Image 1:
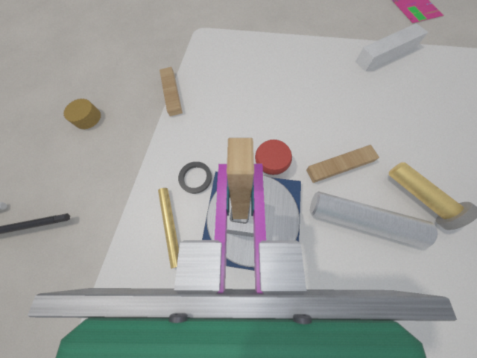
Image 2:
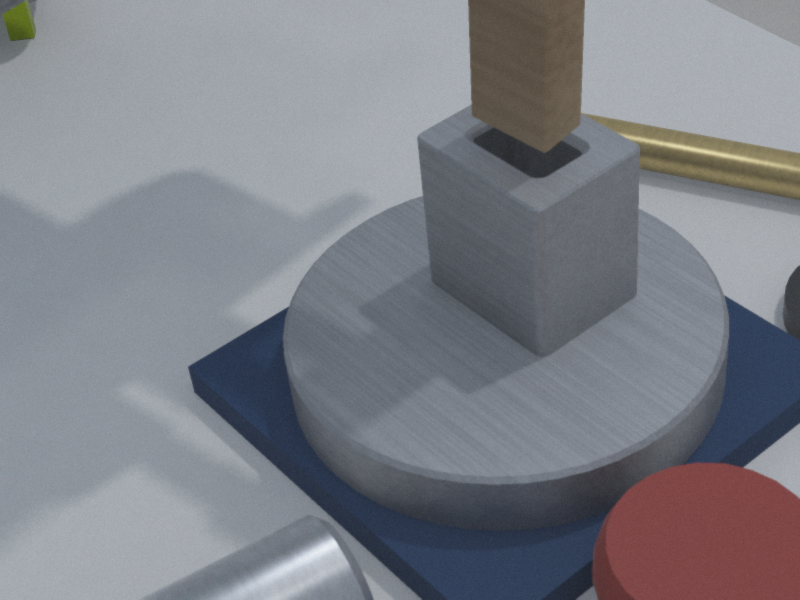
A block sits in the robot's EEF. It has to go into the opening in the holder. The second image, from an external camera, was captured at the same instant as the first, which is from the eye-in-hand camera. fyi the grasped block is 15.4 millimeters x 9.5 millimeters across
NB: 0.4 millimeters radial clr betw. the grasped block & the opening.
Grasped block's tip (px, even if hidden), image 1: (240, 208)
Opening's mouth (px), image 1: (240, 209)
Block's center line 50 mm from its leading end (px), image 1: (240, 174)
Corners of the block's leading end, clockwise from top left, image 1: (234, 198), (246, 198), (246, 218), (234, 218)
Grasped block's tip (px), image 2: (525, 123)
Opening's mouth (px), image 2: (526, 140)
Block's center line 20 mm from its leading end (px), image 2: (525, 20)
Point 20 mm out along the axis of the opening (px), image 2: (522, 33)
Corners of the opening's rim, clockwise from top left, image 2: (469, 134), (515, 108), (584, 147), (538, 175)
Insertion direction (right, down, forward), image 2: [0.09, 0.75, 0.66]
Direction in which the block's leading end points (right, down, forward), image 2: [0.06, 0.69, 0.72]
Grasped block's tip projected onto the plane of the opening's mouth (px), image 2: (526, 140)
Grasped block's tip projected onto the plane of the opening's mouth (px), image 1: (240, 209)
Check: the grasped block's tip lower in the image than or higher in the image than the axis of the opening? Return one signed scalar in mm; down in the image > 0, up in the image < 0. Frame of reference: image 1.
0.0
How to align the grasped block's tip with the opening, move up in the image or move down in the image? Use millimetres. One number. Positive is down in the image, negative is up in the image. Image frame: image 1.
0.0
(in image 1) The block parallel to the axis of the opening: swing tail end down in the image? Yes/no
Yes
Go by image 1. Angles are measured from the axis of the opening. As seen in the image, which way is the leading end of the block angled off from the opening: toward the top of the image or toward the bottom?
bottom
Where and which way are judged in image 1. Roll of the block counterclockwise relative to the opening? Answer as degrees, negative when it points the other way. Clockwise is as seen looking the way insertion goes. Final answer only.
7.8
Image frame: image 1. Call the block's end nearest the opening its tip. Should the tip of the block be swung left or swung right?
It should be swung right.
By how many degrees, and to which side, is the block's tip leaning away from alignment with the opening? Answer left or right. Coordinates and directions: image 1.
2.4 degrees, left
